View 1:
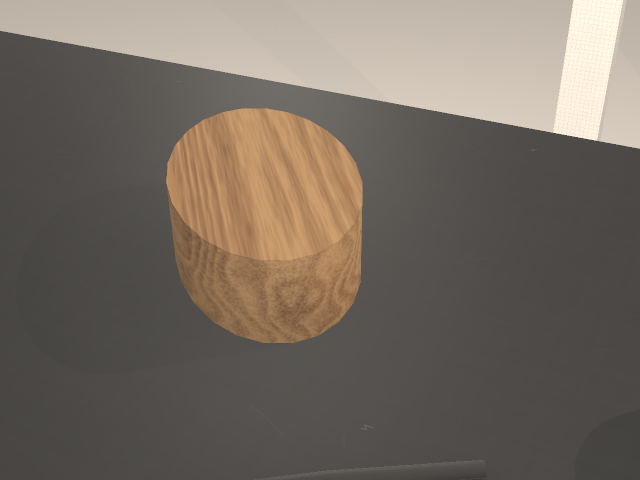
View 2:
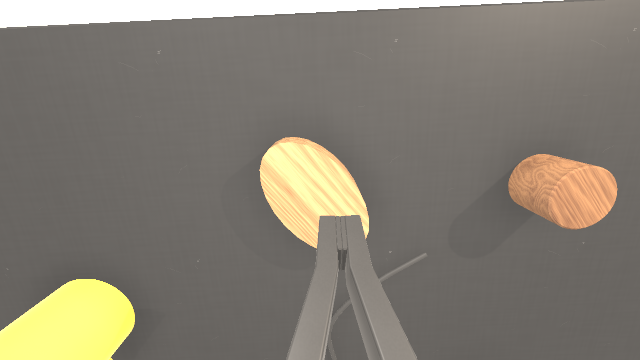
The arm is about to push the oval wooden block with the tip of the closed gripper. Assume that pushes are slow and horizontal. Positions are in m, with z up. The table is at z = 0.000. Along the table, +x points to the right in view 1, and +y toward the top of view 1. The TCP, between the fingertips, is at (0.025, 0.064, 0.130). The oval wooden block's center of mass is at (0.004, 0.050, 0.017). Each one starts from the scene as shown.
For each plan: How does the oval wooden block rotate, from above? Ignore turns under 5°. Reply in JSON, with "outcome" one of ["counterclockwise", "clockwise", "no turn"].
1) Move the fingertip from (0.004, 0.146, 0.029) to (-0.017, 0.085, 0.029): {"outcome": "counterclockwise"}
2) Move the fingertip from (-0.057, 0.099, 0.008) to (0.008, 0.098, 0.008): {"outcome": "clockwise"}
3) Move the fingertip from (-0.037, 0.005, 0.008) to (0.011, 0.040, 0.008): {"outcome": "counterclockwise"}
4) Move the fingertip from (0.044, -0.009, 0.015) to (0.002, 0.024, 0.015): {"outcome": "clockwise"}
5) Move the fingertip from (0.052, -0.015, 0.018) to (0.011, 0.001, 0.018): {"outcome": "clockwise"}
